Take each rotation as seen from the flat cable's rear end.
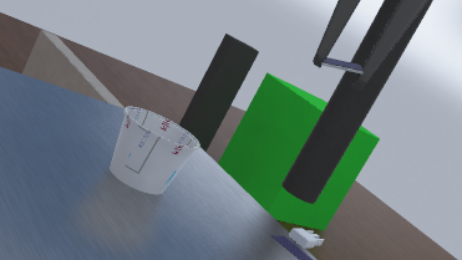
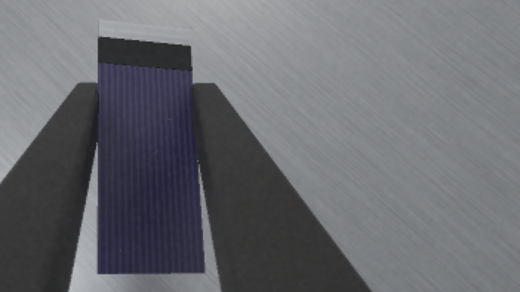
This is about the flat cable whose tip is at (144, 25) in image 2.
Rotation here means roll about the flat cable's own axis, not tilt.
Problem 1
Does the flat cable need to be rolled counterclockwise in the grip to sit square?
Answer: yes
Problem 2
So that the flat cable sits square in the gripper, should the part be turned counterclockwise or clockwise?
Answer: counterclockwise
